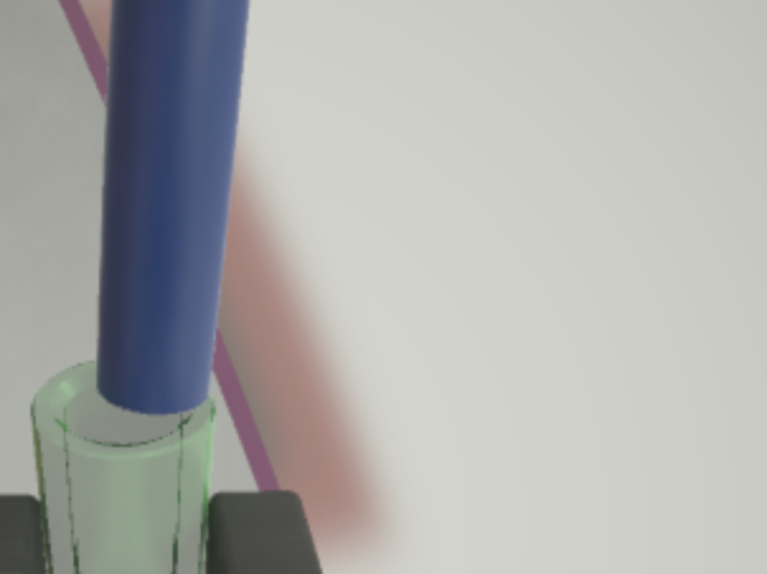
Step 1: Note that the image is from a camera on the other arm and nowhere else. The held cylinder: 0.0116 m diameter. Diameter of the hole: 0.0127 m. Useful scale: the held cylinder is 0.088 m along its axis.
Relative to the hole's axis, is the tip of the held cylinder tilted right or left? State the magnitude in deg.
3° left
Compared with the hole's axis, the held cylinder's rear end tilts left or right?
right
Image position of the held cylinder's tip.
(152, 385)
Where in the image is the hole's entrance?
(122, 401)
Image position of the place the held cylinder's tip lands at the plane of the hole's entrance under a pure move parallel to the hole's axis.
(152, 404)
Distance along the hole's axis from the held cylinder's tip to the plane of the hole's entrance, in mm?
2 mm
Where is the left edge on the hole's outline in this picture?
(62, 401)
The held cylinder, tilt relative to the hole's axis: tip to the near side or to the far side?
near side
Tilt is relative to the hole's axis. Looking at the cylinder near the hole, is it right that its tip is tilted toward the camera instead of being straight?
Yes
